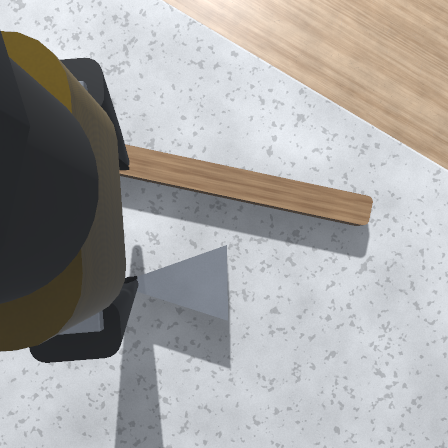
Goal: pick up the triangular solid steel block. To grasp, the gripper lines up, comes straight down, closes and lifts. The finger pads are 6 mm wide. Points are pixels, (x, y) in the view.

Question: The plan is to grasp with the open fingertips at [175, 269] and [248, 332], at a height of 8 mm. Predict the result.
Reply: A finger hits the triangular solid steel block on the way in.
